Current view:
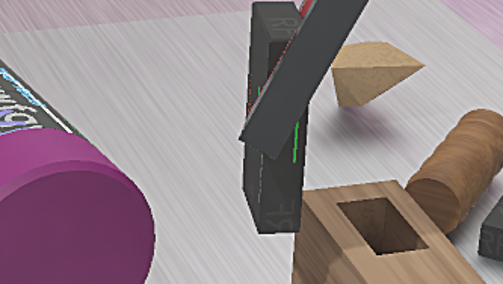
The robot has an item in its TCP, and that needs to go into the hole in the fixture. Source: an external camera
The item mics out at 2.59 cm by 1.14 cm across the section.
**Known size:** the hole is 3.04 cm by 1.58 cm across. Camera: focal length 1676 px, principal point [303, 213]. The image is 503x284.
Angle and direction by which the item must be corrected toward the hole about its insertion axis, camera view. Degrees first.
9° counterclockwise

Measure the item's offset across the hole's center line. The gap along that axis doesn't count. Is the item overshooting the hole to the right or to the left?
left

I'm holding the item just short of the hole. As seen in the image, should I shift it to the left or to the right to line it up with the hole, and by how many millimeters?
To the right, 31.0 mm

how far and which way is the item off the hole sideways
31.0 mm left

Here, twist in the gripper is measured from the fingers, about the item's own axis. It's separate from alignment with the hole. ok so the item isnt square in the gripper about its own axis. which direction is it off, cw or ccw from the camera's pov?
ccw

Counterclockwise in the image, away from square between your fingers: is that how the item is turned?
Yes

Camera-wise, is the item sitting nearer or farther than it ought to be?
nearer
